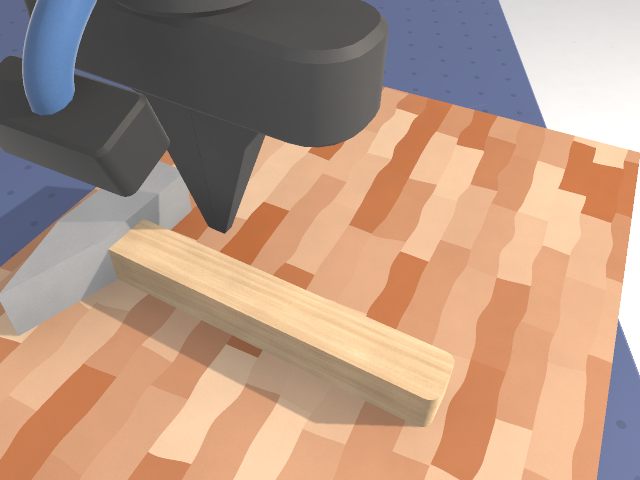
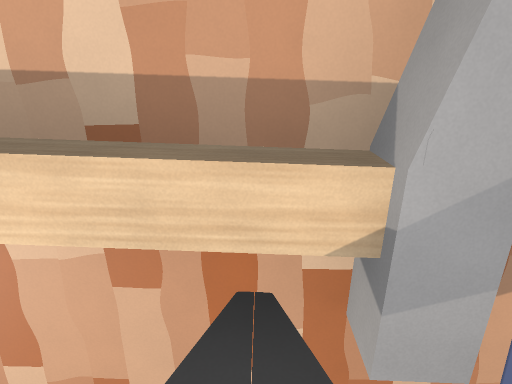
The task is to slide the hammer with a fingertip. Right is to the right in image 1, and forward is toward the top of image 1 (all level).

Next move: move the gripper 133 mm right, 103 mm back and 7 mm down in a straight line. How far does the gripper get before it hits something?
About 94 mm
